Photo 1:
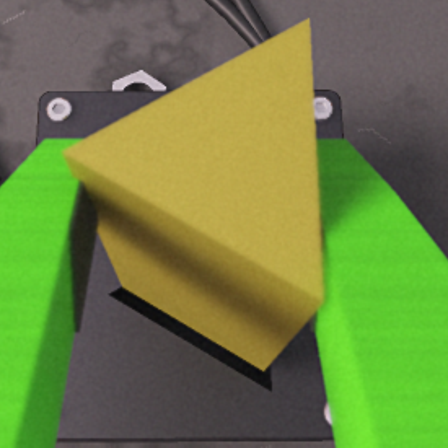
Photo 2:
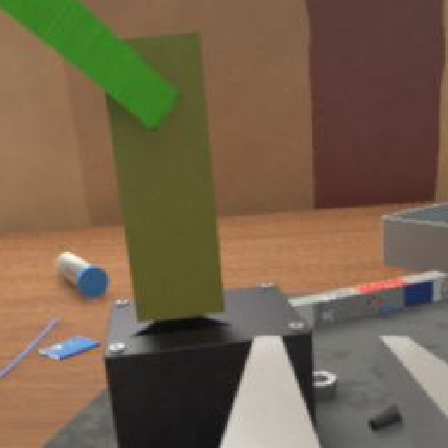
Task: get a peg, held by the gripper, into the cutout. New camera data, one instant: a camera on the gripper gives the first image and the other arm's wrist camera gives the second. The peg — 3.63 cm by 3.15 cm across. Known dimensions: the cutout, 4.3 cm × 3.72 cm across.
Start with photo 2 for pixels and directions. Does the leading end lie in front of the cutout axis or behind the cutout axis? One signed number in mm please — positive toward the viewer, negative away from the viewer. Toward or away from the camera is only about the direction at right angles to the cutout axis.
0

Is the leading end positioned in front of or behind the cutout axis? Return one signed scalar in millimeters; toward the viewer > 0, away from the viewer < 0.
0

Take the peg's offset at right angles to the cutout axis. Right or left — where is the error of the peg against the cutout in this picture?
Right

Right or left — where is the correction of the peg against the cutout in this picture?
Left

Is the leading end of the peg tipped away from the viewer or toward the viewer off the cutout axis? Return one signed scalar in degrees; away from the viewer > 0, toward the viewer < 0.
0

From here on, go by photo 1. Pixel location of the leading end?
x=215, y=286

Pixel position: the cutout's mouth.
x=215, y=293

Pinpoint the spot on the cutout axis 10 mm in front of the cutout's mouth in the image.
x=215, y=287

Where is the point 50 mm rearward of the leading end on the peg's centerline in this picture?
x=220, y=242

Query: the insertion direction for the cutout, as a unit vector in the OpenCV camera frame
[0.00, 0.38, 0.92]

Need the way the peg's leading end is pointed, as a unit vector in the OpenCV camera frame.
[0.00, 0.38, 0.92]

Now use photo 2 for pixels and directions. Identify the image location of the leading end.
x=180, y=310

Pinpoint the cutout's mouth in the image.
x=179, y=322

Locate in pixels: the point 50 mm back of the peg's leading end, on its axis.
x=166, y=191

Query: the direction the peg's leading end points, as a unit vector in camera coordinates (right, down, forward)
[0.10, 0.94, 0.34]

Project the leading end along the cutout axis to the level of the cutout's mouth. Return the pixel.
x=181, y=322

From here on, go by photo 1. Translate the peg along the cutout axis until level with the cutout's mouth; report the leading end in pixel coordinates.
x=214, y=290
